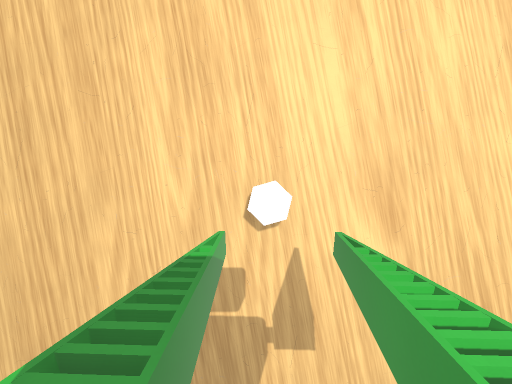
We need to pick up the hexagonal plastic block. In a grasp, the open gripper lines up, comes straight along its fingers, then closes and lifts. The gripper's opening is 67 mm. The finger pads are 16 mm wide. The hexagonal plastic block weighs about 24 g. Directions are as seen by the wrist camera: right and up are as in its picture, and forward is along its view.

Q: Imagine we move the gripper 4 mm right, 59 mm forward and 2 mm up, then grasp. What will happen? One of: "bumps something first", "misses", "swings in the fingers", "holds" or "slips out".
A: slips out

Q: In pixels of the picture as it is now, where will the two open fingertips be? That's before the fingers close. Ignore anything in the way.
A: [239, 224] and [313, 224]

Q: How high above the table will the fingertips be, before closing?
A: 14 mm

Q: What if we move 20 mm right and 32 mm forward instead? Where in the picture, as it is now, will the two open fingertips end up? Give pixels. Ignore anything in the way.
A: [256, 232] and [344, 233]

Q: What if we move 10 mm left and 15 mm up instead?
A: [209, 217] and [317, 218]

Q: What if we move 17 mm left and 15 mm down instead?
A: [198, 265] and [306, 267]

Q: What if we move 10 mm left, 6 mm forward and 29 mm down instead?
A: [211, 284] and [314, 286]

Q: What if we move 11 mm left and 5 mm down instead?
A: [207, 250] and [315, 251]

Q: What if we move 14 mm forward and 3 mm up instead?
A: [228, 233] and [326, 234]

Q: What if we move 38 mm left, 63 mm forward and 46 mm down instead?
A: [194, 275] and [266, 276]

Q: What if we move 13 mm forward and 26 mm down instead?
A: [228, 275] and [327, 277]
